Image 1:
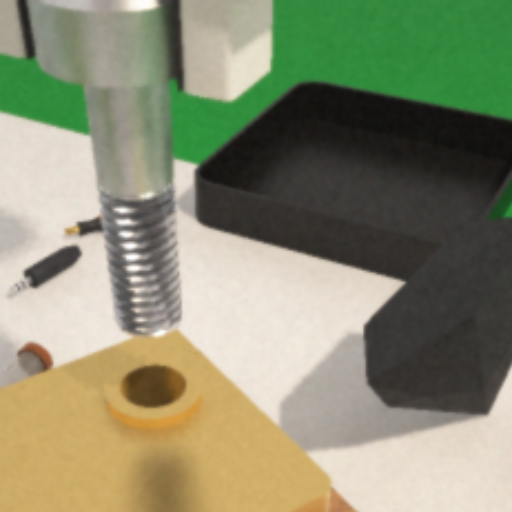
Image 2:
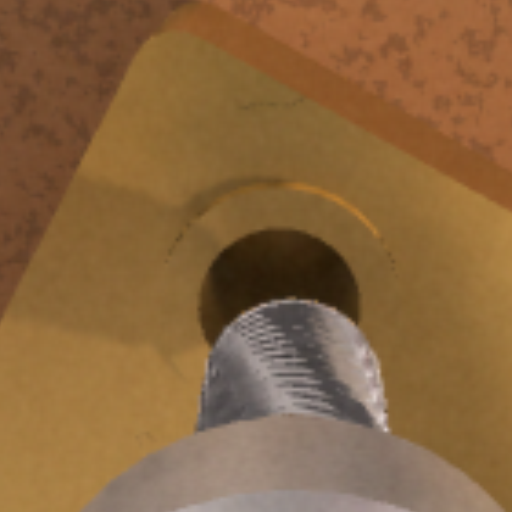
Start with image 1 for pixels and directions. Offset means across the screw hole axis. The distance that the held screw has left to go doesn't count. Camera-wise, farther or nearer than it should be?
Nearer
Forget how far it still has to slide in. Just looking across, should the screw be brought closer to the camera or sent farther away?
farther away
